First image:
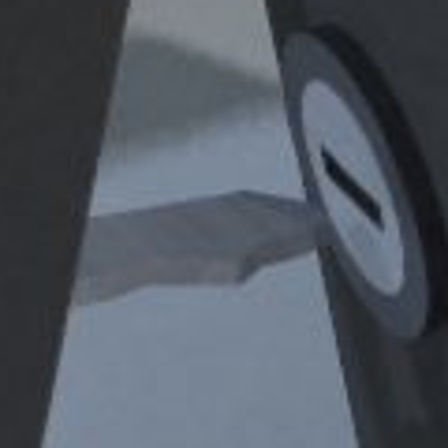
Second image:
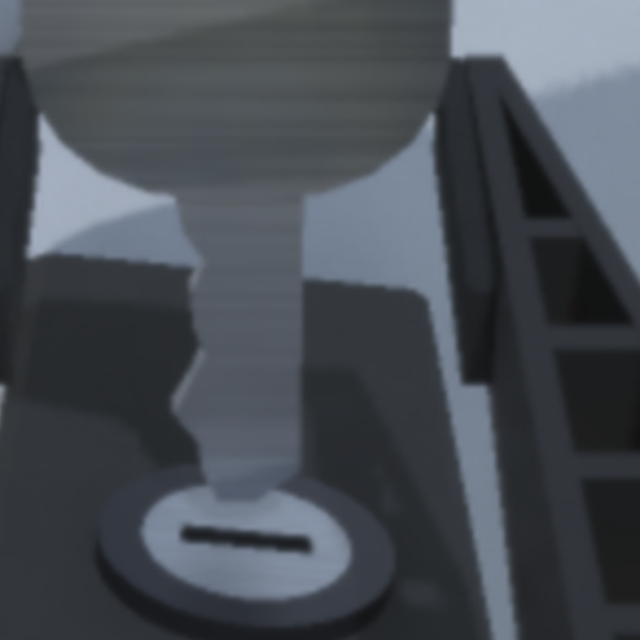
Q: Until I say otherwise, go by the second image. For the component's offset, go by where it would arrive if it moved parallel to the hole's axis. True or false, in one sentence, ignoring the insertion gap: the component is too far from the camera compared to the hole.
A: True, it is too far from the camera.
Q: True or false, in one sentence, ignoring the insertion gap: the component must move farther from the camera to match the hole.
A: False, it must not move farther from the camera.
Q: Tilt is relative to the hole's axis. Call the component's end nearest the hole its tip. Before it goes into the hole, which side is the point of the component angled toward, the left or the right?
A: It's angled toward the right.
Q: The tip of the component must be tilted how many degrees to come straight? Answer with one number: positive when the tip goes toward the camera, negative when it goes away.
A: +15°
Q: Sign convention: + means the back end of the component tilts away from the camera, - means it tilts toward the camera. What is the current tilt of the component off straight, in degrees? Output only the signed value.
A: -15
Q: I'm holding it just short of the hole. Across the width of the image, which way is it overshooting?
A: To the left.
